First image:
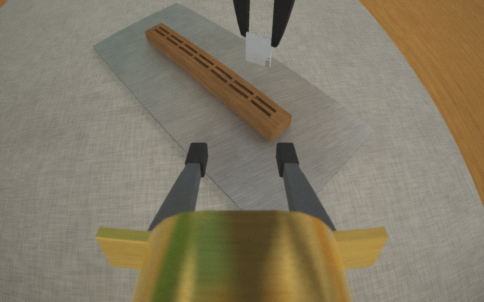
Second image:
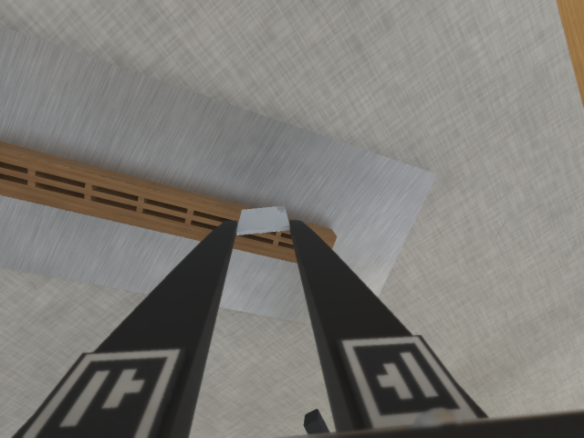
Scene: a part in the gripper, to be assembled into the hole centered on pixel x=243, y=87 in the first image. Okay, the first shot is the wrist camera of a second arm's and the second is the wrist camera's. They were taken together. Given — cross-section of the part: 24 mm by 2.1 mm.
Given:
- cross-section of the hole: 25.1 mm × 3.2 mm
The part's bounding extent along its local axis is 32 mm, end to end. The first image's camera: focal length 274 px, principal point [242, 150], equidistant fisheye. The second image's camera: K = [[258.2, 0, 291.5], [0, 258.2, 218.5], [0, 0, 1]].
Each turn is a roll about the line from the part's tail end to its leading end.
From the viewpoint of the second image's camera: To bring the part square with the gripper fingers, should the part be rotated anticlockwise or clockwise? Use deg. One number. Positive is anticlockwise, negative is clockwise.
-6
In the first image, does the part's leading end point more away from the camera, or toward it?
Away
